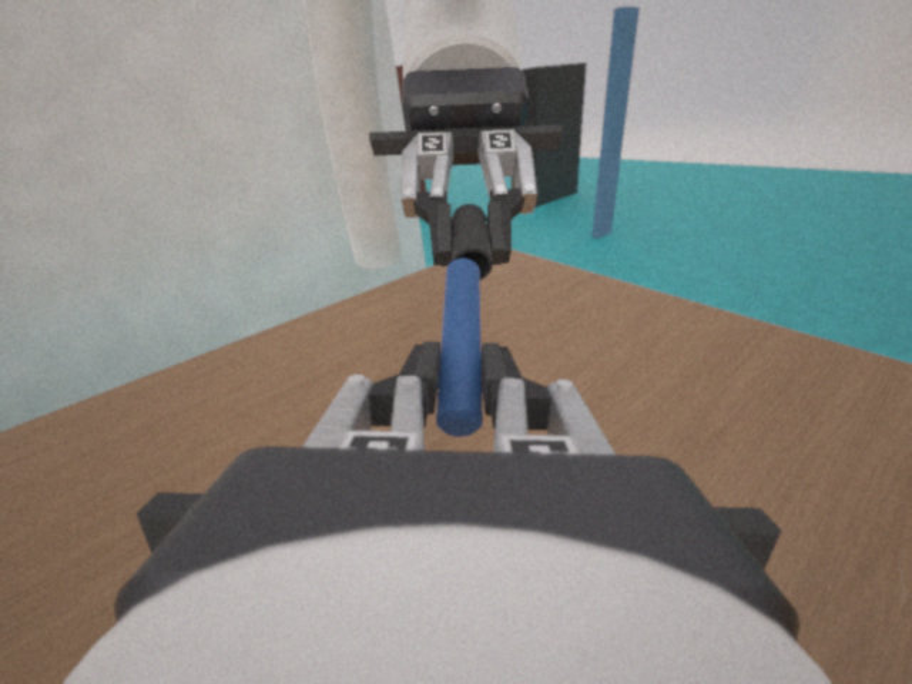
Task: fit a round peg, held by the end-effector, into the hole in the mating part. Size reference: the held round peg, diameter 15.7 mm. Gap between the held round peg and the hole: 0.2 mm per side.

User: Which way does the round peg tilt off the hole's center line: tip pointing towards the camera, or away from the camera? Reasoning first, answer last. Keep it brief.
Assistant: Tip at [462, 269]
50 mm back along its center line: [461, 348]
If it were straight, that would be at [466, 345]
The difference has a component of 2.4 px away from the camera
At about 1.77 px/mm, that's 2.4 / 1.77 = 1.4 mm
Its rear end leans asin(1.4 / 50) = 2° that way, so its tip points towards the camera
Final answer: towards
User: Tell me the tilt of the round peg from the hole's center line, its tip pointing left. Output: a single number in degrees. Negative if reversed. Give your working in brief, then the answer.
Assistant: Tip at [462, 269]
50 mm back along its center line: [461, 348]
If it were straight, that would be at [466, 345]
The difference has a component of 5.8 px left
At about 2.57 px/mm, that's 5.8 / 2.57 = 2.3 mm
Its rear end leans asin(2.3 / 50) = 3° that way, so its tip points right
Final answer: -3
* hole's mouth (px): [472, 265]
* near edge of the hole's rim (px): [471, 251]
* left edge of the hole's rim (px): [455, 267]
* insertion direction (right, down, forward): [-0.02, -0.73, 0.69]
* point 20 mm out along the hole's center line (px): [474, 292]
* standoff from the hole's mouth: 1.7 mm
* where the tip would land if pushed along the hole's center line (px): [462, 267]
